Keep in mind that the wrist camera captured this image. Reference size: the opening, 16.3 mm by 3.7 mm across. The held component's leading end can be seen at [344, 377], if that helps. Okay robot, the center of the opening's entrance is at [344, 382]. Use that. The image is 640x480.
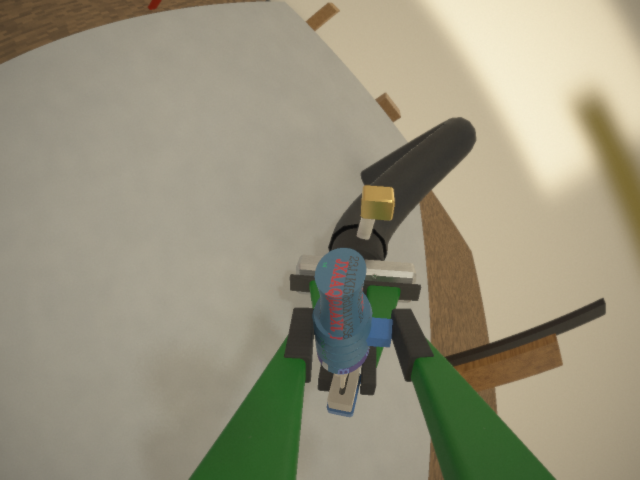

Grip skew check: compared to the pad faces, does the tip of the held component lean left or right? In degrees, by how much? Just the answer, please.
Right, 5 deg
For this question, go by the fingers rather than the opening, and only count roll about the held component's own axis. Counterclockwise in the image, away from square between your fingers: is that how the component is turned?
No
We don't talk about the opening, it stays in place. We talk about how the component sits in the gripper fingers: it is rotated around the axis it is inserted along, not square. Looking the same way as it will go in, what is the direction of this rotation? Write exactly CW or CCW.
CW
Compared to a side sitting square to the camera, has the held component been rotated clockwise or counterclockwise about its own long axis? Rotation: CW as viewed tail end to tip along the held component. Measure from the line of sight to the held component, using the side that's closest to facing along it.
Clockwise
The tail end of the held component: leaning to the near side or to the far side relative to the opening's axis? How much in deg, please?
Far side, 8 deg
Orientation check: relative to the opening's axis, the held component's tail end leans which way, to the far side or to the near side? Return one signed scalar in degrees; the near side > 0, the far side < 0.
-8
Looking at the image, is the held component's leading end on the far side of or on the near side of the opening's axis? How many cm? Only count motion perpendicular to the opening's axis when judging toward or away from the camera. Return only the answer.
Near side, 0.01 cm
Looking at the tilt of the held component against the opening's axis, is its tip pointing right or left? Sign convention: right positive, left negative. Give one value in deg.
0
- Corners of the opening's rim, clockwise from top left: [344, 370], [349, 371], [344, 395], [338, 394]
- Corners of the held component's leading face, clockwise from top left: [343, 367], [347, 367], [344, 388], [340, 387]
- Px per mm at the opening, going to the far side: 1.5
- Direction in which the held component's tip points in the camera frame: [0.07, 0.79, 0.61]
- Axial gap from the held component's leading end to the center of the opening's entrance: 1.03 cm
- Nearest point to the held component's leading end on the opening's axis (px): [344, 377]
